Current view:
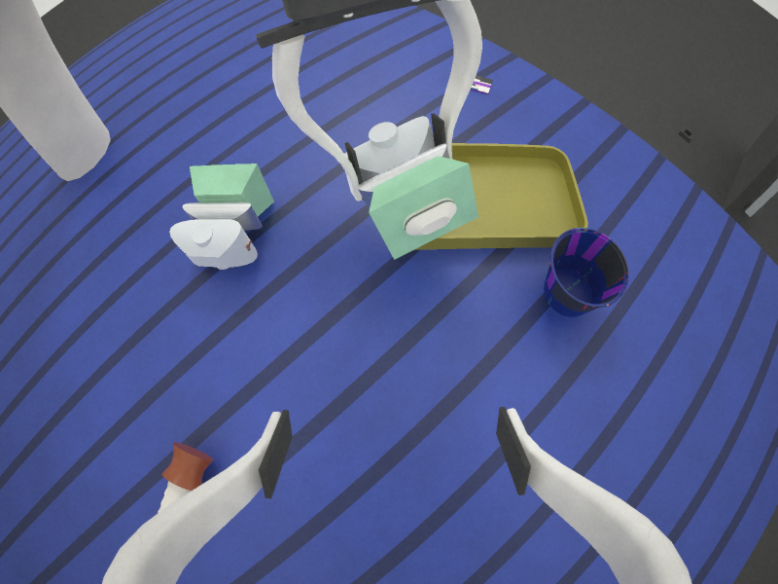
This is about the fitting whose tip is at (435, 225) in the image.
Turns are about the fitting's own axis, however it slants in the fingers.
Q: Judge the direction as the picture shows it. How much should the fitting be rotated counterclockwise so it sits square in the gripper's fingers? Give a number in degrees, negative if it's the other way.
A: -12
